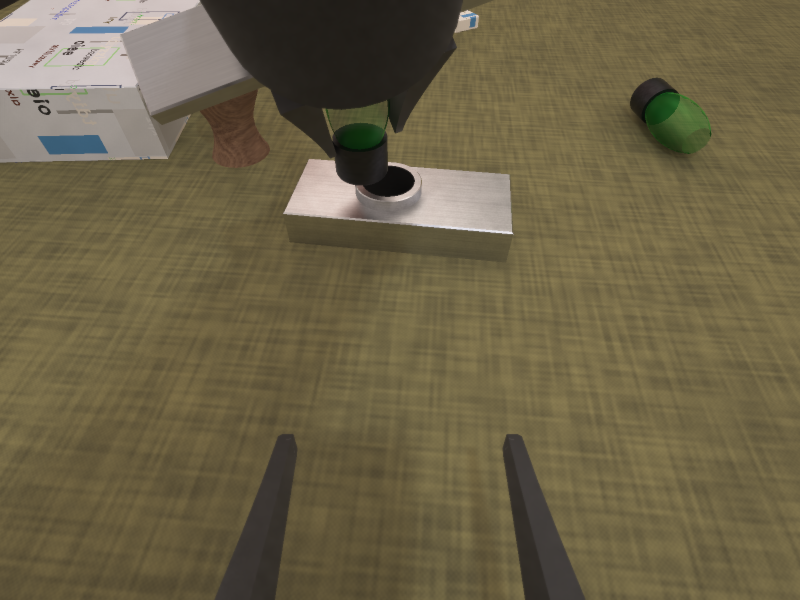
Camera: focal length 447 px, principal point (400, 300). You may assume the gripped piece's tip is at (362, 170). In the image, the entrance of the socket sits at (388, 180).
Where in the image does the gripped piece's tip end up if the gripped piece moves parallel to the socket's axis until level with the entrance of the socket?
(363, 186)

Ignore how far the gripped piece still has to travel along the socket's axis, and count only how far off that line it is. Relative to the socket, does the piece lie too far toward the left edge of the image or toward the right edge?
It lies too far toward the left edge.

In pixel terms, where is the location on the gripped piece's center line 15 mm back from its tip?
(360, 139)

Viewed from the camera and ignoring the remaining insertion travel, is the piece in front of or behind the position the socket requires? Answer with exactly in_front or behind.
in_front

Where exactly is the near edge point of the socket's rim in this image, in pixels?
(389, 196)

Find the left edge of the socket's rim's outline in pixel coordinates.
(361, 181)

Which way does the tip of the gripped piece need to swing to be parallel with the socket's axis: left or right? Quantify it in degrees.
0°

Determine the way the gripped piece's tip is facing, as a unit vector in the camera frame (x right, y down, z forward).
[-0.01, 0.64, 0.77]

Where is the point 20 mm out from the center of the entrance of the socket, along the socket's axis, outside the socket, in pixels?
(387, 140)

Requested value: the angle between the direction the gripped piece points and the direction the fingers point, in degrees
38

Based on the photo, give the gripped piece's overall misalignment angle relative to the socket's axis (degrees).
0
